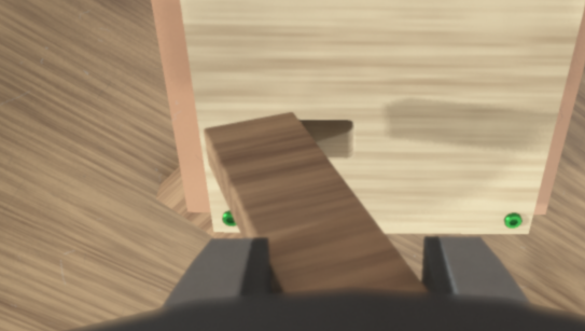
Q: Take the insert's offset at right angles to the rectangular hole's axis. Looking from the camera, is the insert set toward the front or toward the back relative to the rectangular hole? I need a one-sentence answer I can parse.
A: It is set toward the front.

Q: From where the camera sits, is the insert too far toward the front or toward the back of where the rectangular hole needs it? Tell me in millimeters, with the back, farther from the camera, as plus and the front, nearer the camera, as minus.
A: -11.1 mm

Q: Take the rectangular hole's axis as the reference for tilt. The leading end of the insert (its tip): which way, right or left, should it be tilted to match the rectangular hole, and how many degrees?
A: Right, 20°

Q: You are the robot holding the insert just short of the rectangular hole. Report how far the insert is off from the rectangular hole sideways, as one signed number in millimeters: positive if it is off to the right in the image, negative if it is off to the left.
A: -13.7 mm

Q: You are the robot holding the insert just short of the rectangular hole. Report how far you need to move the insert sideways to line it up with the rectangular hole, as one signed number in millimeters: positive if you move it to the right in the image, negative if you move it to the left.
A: +13.7 mm

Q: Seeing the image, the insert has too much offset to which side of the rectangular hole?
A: The left

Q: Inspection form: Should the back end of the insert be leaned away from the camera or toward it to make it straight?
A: The back end should be leaned 9° away from the camera.
